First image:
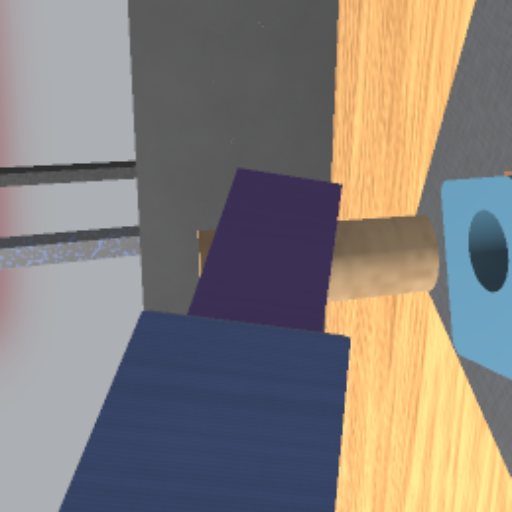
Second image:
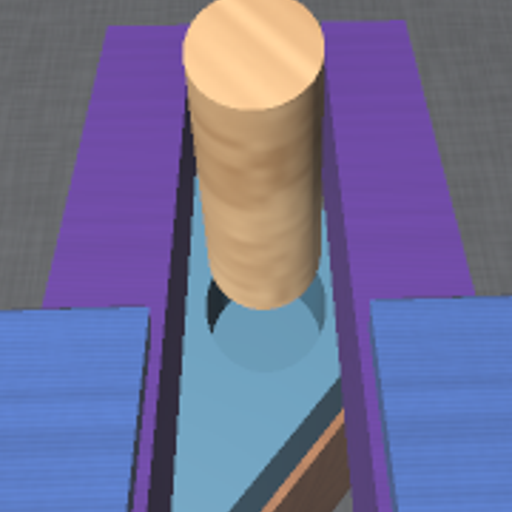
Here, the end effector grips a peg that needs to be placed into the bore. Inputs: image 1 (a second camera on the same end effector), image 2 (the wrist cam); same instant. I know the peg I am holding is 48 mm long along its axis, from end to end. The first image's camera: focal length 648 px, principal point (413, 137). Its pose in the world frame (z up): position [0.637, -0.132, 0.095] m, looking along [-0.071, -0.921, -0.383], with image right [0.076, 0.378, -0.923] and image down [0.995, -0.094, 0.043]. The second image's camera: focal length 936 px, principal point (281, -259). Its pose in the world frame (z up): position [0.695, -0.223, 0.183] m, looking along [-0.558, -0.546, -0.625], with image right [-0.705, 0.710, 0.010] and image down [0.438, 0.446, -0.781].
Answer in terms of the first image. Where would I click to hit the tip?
(425, 252)

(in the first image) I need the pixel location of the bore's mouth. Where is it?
(487, 250)

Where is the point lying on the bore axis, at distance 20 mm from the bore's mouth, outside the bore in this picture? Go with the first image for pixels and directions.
(406, 260)

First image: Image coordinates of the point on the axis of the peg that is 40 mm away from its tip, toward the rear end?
(239, 269)

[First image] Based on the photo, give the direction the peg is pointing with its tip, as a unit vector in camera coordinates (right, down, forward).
[0.94, -0.03, 0.33]

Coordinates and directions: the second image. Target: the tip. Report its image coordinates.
(264, 248)

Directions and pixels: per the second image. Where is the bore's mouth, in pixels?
(266, 303)

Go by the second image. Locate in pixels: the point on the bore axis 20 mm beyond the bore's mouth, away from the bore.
(266, 246)

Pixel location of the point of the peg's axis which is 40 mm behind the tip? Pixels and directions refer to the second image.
(255, 85)

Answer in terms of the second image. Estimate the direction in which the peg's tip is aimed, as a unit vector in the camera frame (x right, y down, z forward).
[0.02, 0.81, 0.58]

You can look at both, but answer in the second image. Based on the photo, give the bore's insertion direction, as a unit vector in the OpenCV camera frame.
[-0.01, 0.78, 0.62]

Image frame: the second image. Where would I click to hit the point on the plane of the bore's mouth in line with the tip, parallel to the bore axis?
(264, 290)

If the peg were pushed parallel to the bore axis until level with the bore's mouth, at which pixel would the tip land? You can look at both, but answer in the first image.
(483, 245)

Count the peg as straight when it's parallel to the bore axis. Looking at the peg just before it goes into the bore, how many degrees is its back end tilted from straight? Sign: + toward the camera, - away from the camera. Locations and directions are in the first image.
-3°

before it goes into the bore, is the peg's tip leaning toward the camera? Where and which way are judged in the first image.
yes

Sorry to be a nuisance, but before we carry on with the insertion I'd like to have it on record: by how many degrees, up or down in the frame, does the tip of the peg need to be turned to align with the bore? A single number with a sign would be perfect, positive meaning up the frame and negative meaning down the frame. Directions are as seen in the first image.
+2°

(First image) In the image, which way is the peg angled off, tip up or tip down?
Tip down

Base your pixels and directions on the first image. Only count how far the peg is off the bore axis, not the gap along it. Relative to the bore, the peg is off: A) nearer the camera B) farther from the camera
B

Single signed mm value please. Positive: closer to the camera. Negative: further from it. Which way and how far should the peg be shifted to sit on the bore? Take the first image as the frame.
1

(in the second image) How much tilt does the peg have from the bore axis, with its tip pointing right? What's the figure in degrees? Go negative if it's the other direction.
+1
